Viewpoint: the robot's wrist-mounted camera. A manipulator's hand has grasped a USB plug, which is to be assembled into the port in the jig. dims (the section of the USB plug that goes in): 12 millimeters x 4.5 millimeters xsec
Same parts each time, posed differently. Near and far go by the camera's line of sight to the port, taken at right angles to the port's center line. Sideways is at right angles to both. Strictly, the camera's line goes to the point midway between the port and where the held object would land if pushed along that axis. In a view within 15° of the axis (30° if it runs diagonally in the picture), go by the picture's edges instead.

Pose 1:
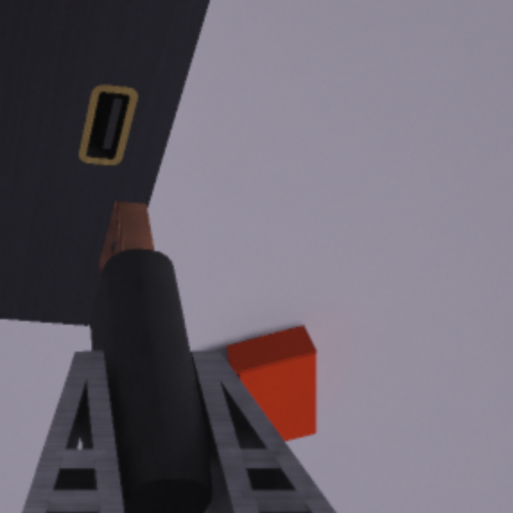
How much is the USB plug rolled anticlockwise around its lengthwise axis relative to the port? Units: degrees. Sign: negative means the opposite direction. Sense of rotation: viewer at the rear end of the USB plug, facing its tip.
0.0
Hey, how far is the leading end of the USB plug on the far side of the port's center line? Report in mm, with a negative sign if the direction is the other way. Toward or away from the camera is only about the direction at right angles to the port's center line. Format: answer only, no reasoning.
0.0
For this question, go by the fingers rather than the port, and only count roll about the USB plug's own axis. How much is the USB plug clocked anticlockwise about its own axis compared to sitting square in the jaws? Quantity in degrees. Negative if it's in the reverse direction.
-6.8
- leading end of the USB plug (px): x=122, y=234
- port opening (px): x=107, y=126

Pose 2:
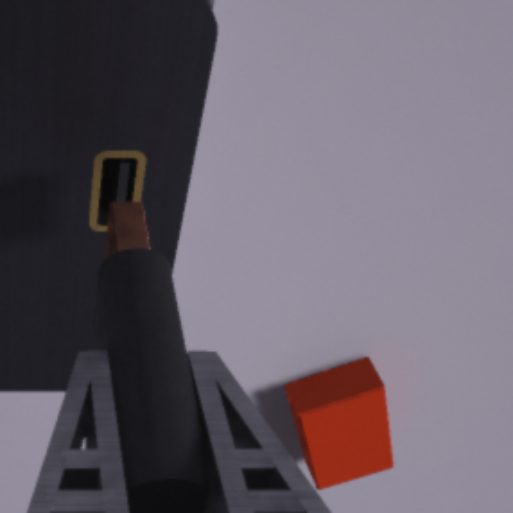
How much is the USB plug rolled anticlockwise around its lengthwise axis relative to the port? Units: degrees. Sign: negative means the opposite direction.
0.0
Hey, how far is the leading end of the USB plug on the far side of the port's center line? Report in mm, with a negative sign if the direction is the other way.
0.0
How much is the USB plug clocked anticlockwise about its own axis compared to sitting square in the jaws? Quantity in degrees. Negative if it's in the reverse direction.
0.0
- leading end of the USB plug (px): x=122, y=234
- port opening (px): x=116, y=192

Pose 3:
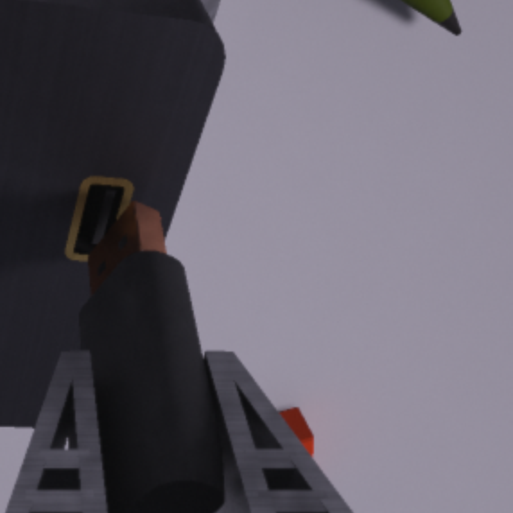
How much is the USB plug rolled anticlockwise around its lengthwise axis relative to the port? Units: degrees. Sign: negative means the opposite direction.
-19.9
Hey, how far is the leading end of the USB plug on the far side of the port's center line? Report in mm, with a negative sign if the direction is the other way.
1.1
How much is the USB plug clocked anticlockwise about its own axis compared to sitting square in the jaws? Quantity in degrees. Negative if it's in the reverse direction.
-28.3
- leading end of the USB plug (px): x=122, y=234
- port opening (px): x=98, y=221

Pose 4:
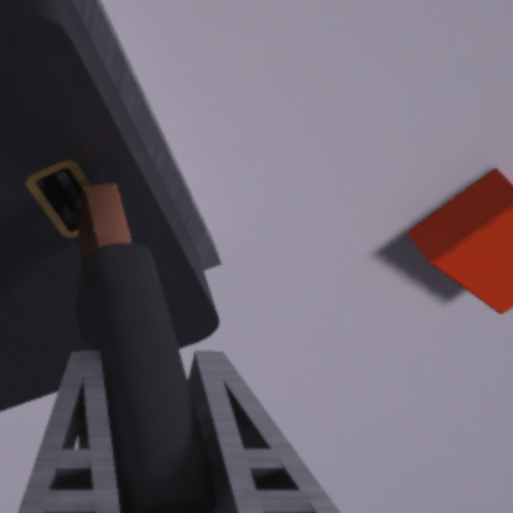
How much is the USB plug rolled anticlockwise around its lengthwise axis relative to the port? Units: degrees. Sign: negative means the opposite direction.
-26.9
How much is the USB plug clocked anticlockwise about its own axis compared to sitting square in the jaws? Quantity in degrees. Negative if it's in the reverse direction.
-0.5
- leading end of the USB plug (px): x=95, y=214
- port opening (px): x=69, y=201

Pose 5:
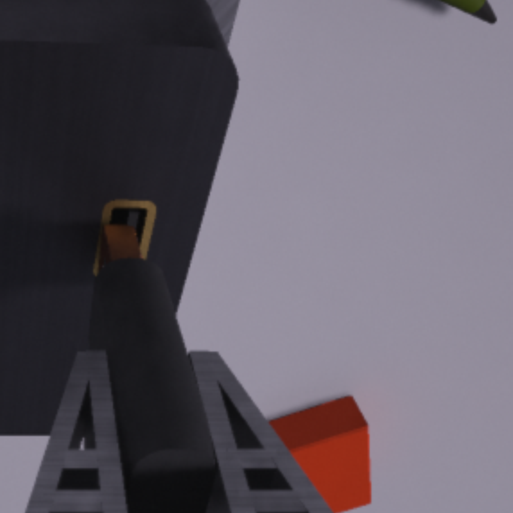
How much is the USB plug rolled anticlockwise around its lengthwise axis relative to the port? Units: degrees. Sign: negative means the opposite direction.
0.8
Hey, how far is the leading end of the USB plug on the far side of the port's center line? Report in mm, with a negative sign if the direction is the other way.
1.5
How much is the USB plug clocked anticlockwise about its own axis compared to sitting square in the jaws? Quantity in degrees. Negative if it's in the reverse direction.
-1.8
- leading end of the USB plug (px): x=114, y=260
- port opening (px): x=123, y=241

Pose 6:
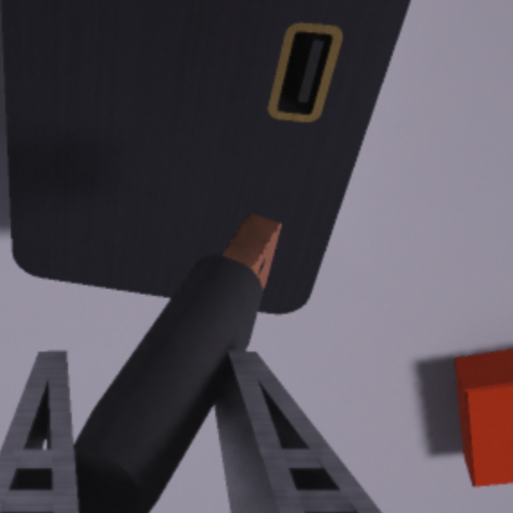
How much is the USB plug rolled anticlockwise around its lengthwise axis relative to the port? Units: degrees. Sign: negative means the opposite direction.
0.4
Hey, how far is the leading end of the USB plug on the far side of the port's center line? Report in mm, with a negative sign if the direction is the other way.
14.1
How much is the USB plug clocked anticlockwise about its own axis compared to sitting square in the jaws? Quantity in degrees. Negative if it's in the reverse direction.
2.3
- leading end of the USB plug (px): x=257, y=250
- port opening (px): x=303, y=74

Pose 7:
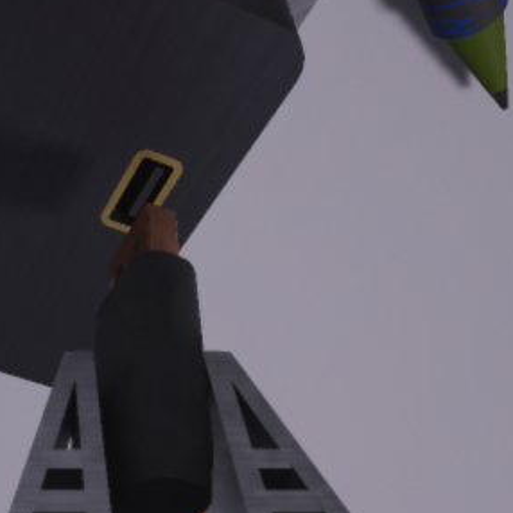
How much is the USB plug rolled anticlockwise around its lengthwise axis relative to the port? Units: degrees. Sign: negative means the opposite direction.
0.0
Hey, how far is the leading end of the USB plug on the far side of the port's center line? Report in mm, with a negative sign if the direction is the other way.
0.0
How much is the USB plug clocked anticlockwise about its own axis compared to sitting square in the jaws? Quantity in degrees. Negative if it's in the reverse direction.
-20.2
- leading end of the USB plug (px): x=141, y=236
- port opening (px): x=140, y=194

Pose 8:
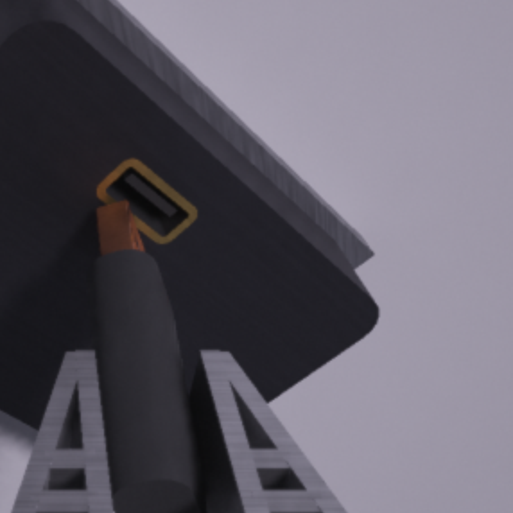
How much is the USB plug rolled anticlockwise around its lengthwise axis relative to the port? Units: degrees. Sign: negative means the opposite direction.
-27.4
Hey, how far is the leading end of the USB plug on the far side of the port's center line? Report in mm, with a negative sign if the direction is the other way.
3.1
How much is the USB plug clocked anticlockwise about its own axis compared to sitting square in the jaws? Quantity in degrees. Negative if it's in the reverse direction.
20.5
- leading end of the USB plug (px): x=122, y=234
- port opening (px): x=147, y=203
